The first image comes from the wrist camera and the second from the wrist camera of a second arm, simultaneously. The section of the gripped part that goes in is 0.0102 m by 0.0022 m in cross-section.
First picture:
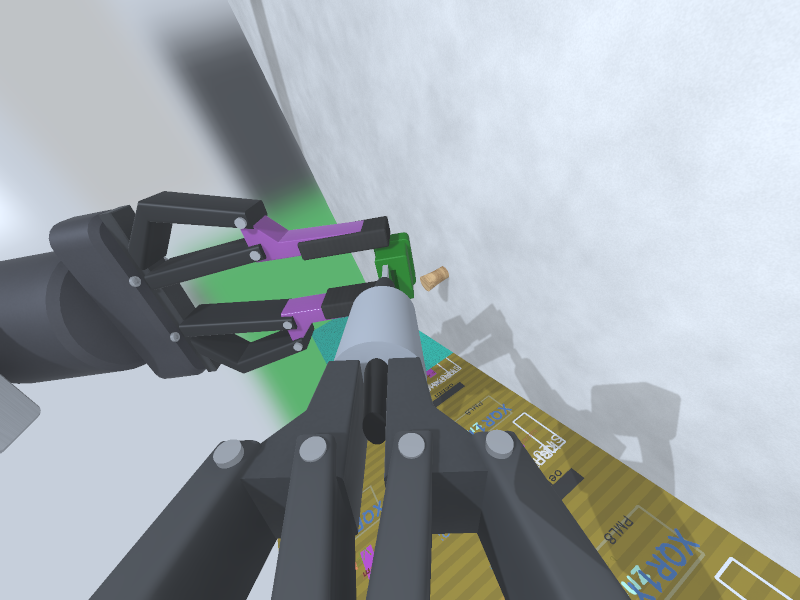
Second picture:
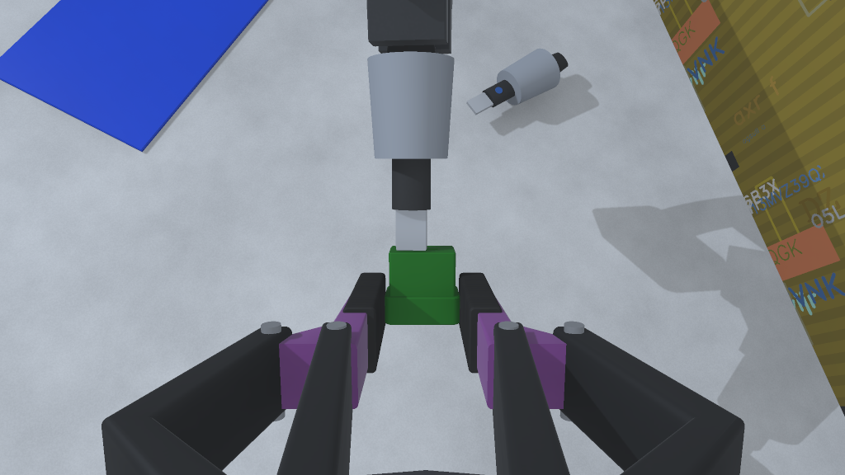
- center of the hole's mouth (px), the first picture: (395, 280)
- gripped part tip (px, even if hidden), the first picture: (386, 274)
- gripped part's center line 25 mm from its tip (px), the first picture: (384, 306)
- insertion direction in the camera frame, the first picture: [0.00, -0.54, 0.84]
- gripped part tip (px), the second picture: (411, 249)
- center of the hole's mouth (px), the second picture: (422, 249)
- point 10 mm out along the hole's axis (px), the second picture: (422, 219)
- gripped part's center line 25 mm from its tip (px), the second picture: (411, 174)
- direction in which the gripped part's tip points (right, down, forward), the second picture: [0.00, 0.99, 0.14]
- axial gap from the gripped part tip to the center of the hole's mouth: 0.3 mm
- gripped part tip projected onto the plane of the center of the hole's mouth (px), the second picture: (411, 250)
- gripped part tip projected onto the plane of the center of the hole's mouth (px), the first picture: (386, 274)
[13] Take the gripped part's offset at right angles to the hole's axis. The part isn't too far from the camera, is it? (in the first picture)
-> No, it isn't.
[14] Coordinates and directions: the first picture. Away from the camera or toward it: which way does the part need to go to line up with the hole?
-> away
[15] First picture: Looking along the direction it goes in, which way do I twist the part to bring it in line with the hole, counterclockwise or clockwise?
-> Twist it 7° counterclockwise.
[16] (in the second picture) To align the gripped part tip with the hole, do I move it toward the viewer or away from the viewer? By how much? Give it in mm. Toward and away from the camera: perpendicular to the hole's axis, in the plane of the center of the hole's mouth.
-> away, 3.1 mm
